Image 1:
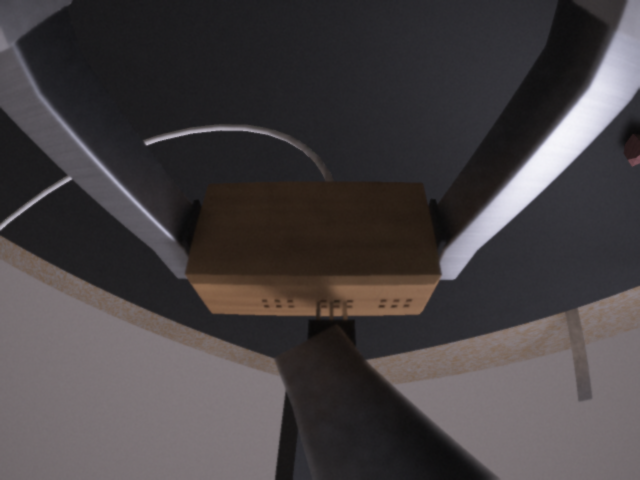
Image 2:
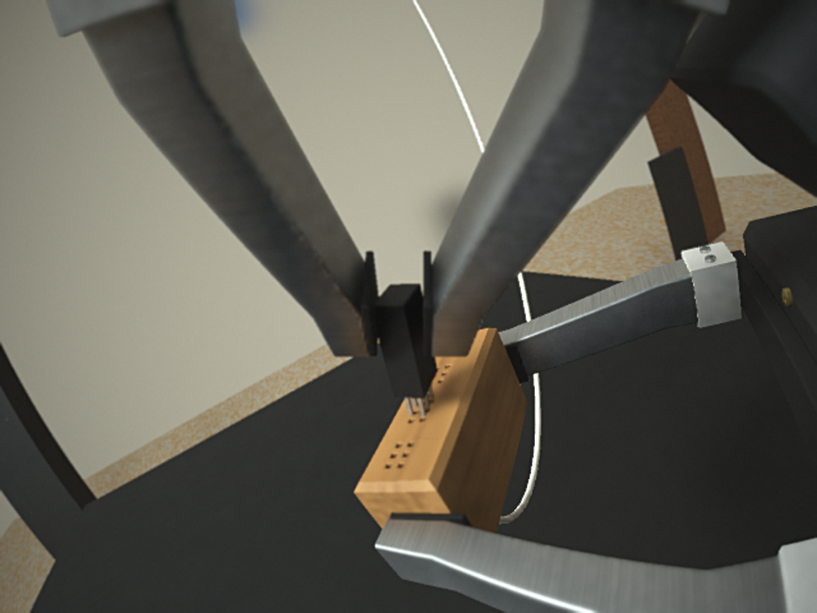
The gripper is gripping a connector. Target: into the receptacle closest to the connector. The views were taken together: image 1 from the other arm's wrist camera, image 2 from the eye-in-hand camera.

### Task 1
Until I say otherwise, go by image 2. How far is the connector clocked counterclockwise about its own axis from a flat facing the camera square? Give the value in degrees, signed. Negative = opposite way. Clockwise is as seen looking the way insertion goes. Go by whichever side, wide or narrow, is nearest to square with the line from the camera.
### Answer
-27
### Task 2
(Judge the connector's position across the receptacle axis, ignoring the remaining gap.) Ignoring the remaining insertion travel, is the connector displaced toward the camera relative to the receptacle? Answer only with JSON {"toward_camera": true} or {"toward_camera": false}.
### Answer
{"toward_camera": false}
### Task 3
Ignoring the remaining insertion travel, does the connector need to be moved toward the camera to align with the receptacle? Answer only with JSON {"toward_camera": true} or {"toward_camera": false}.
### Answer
{"toward_camera": true}
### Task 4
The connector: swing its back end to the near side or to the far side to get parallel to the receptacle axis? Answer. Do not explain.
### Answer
far side
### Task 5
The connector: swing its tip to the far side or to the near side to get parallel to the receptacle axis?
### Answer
near side
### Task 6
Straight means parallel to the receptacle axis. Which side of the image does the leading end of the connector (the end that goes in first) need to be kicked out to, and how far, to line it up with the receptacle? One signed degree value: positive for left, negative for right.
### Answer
-12°
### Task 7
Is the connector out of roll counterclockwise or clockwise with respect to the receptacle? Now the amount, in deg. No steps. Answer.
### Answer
0°
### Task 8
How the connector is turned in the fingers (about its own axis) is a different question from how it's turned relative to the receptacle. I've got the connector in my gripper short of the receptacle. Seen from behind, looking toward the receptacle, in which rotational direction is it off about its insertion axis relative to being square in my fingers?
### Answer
Clockwise
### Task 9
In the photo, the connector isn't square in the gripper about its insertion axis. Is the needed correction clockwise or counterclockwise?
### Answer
Counterclockwise
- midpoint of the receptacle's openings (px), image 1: (336, 304)
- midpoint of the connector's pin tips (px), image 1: (331, 306)
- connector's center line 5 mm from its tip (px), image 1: (331, 321)
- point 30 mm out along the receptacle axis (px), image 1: (337, 415)
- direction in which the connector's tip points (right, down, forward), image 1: [0.01, -0.65, 0.76]
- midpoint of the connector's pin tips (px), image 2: (421, 405)
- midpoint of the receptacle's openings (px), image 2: (421, 411)
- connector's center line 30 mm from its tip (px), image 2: (398, 305)
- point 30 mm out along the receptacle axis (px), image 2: (367, 315)
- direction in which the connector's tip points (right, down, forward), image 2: [0.18, 0.87, 0.46]
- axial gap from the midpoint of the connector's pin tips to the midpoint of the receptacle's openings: 0.1 cm
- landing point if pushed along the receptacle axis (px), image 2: (422, 407)
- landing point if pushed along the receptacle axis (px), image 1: (331, 304)
